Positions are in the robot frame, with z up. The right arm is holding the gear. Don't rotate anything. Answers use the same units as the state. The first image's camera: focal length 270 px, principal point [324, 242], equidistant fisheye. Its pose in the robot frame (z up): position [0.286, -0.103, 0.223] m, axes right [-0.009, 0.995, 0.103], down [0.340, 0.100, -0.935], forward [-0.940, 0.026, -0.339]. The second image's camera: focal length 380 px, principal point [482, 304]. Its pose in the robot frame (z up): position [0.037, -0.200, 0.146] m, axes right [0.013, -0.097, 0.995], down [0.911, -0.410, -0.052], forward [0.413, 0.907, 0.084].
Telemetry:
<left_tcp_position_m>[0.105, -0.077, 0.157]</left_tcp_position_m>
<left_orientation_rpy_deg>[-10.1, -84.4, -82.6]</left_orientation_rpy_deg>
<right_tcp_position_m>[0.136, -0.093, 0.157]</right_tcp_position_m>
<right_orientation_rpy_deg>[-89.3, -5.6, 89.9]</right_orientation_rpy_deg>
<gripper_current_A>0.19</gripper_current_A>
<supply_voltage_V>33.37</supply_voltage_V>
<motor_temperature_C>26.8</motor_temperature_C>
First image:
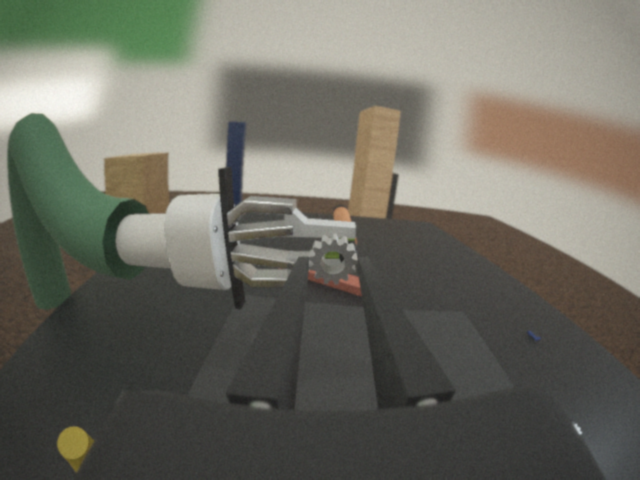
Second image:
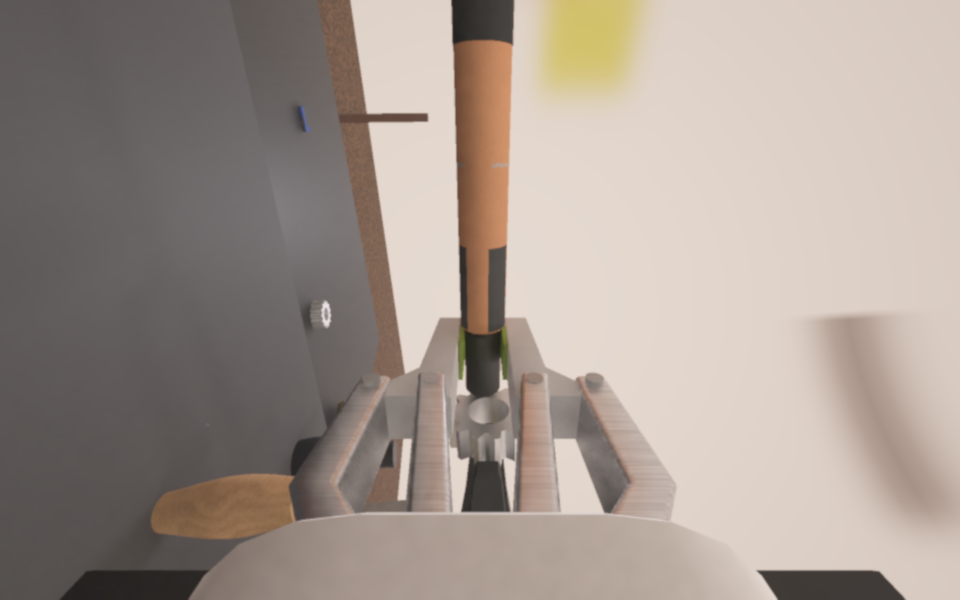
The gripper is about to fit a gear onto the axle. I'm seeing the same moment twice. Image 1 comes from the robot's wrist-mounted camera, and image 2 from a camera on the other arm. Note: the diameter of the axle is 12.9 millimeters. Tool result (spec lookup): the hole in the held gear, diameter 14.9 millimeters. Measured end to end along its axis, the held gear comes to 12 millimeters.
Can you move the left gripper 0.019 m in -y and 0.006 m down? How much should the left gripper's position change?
[0.000, -0.019, -0.006]
